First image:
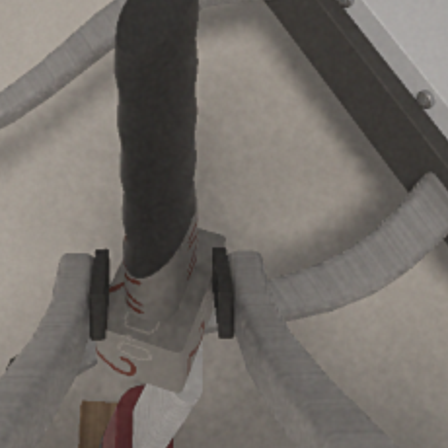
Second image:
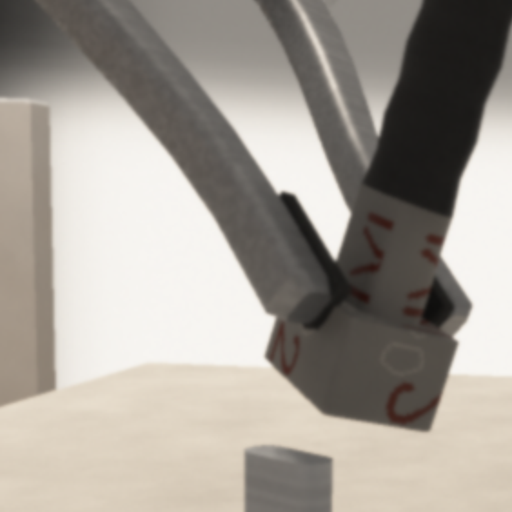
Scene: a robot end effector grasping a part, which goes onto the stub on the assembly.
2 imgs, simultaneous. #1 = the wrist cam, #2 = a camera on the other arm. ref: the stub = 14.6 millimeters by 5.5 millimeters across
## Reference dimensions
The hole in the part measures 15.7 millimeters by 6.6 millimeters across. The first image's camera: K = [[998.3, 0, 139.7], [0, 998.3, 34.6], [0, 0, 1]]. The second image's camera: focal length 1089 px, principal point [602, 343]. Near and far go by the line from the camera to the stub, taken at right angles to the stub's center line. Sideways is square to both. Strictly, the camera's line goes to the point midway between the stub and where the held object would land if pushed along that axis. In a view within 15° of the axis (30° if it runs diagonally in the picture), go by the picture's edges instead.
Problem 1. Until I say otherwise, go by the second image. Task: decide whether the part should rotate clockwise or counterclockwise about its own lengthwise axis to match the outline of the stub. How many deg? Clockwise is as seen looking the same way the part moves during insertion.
21° counterclockwise
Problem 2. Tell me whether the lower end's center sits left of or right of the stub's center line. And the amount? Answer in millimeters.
7.2 mm right
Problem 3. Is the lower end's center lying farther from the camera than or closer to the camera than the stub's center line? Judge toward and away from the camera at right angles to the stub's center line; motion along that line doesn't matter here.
Farther
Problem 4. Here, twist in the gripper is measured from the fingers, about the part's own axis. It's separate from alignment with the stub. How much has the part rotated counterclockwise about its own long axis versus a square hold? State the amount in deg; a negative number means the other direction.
-21
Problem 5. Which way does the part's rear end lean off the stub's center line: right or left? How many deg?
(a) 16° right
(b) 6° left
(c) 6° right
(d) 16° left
a
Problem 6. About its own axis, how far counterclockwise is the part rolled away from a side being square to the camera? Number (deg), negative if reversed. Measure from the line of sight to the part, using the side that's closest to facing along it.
25
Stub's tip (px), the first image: [187, 361]
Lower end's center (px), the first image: [162, 321]
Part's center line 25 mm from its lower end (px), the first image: [161, 232]
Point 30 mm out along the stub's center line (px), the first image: [221, 302]
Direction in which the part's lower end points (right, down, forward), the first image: [0.02, 0.76, 0.65]
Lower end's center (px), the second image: [343, 394]
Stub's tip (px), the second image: [287, 454]
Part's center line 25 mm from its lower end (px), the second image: [400, 216]
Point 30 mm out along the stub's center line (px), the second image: [288, 227]
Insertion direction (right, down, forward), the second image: [-0.04, 0.99, 0.12]
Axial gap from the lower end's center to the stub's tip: 7.9 mm
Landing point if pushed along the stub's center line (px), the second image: [343, 452]
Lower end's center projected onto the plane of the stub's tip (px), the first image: [155, 336]
